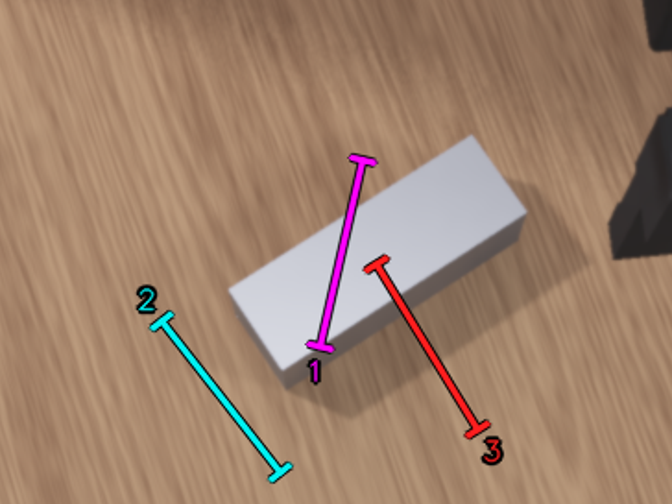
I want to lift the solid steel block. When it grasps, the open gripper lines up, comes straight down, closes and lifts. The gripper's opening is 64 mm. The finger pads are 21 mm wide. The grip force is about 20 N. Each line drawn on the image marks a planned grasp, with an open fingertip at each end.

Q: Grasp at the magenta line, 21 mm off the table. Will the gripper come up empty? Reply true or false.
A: true
